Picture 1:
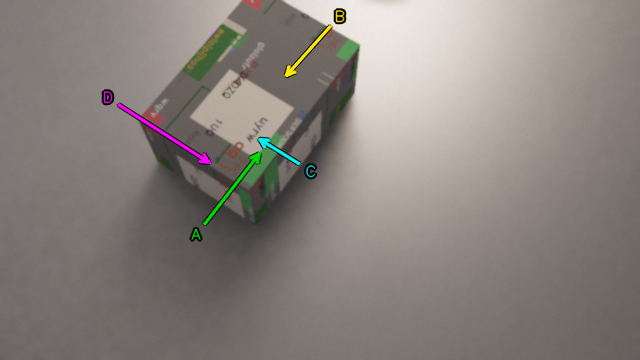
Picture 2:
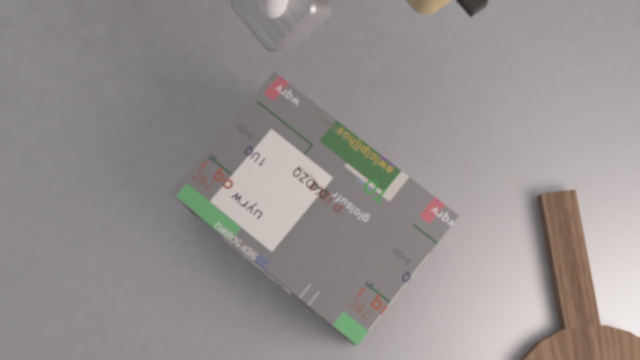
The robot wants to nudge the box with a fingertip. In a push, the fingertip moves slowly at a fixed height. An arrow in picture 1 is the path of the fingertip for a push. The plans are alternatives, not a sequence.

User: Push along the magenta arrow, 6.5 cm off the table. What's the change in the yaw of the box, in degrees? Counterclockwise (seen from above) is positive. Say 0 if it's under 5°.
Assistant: 31

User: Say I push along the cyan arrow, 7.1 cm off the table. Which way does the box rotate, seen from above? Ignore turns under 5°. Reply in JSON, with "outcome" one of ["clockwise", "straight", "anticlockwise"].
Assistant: {"outcome": "clockwise"}
